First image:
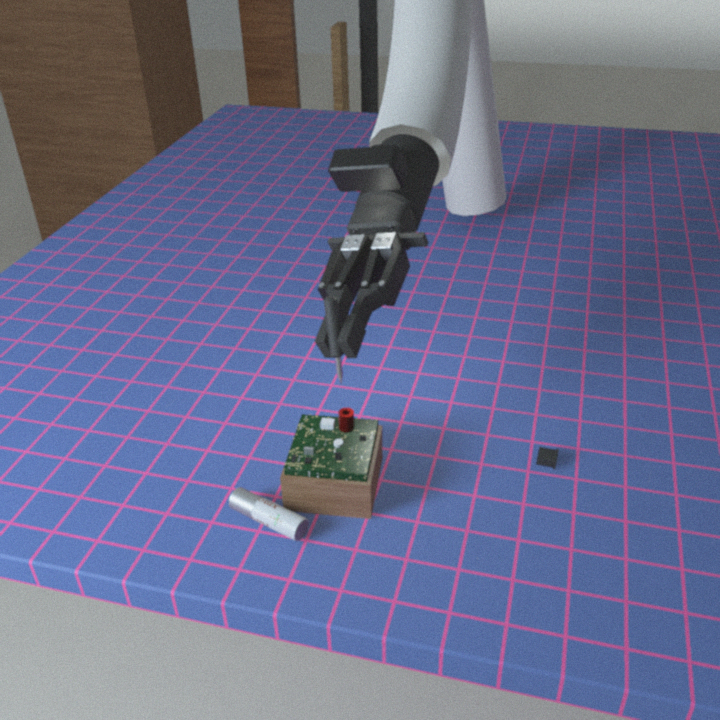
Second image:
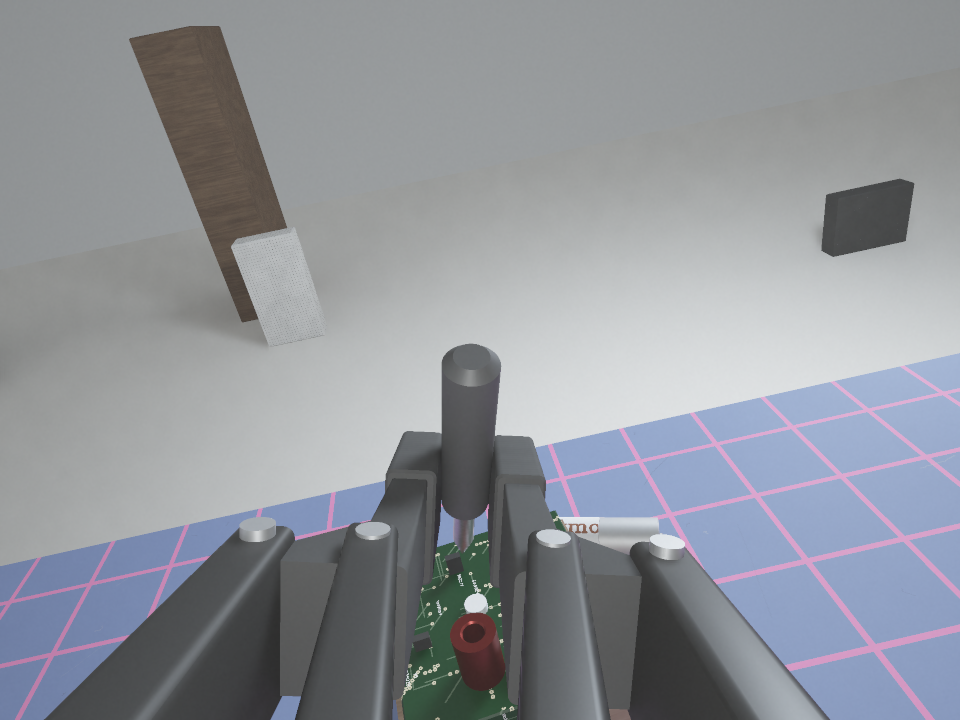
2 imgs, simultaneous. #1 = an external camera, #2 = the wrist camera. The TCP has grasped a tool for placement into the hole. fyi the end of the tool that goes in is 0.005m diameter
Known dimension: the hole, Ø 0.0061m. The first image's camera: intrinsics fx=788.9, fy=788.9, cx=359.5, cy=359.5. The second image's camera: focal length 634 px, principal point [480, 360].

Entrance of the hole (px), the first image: [346, 412]
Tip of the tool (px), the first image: [341, 383]
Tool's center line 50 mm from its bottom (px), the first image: [333, 321]
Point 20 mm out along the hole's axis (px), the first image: [345, 392]
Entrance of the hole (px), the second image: [472, 631]
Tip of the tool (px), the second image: [462, 552]
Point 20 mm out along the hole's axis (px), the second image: [458, 580]
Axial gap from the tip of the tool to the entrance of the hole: 28 mm
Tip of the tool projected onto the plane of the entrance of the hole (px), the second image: [482, 626]
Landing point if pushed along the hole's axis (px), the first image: [342, 412]

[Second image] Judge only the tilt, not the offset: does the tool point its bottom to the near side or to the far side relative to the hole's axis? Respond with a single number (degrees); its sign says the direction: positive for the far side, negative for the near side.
18

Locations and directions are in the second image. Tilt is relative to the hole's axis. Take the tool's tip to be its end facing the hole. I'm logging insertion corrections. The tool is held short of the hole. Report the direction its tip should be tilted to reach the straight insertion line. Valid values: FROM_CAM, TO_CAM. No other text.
TO_CAM

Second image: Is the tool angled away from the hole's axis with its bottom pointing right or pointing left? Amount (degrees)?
Left, 8 degrees

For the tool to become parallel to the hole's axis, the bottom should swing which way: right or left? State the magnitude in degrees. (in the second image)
Right, 8 degrees

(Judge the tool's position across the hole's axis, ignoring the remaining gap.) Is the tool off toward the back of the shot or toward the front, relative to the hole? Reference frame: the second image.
Toward the back

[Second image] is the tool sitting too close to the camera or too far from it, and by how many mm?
too far from the camera, 1 mm
